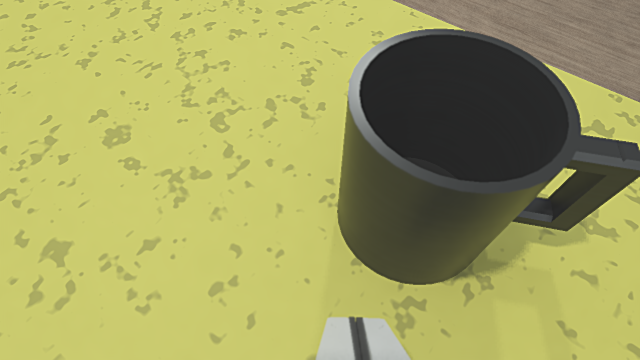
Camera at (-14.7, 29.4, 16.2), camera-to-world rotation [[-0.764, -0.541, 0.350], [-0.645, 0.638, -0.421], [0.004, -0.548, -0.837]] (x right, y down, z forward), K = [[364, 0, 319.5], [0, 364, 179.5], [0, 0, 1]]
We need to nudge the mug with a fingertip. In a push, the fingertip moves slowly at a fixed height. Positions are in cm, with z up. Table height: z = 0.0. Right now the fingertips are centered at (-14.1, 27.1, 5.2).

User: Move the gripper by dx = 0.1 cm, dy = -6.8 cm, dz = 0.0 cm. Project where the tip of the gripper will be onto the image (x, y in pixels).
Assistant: (464, 173)

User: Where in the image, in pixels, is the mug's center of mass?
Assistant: (440, 178)

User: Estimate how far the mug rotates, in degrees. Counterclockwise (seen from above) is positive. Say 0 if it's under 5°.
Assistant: 16

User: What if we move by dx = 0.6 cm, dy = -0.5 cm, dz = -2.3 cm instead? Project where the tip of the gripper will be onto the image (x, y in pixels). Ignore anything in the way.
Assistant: (345, 316)

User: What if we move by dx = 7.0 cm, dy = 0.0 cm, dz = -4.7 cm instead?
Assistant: (224, 243)

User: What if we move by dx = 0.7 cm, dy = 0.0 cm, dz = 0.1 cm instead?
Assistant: (335, 308)

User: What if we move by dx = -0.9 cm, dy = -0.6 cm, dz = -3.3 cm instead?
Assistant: (378, 348)

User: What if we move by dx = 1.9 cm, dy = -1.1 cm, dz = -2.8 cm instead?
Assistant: (326, 283)

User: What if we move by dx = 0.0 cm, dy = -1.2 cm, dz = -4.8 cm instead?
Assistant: (363, 326)

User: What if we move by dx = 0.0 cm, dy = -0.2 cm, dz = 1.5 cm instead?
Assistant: (365, 305)
